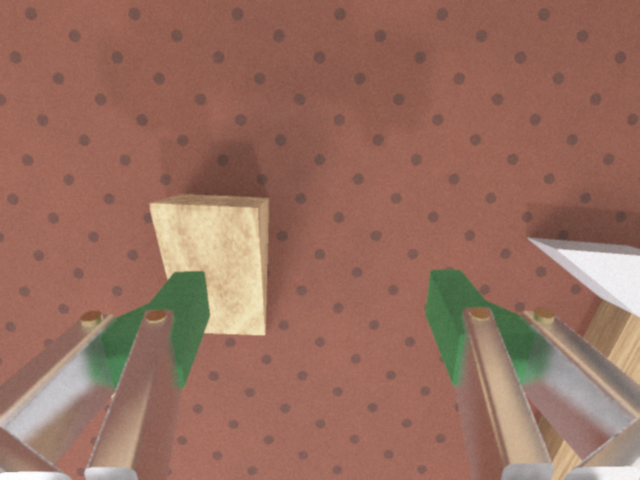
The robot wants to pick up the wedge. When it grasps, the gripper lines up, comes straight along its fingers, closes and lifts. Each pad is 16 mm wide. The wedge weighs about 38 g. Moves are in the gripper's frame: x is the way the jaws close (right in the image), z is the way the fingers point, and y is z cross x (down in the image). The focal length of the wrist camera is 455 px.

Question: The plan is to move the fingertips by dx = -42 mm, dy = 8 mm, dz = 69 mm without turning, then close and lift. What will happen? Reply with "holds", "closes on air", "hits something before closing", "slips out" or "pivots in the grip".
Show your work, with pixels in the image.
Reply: Open fingertips: (146, 226) and (294, 225)
Their height above the table: 16 mm
Way in: clear.
The fingers overlap it by 20 mm from their tips.
Width at the pads: 41 mm
Once gripped, the pads press on it head-on.
Weight: about 38 g
Center of mass: (218, 252)
The pads can hold that.
Answer: holds

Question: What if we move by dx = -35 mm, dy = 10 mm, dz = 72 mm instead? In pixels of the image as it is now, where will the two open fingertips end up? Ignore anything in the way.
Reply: (166, 226) and (311, 225)

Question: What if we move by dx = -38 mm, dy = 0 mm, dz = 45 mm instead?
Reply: (134, 231) and (303, 230)
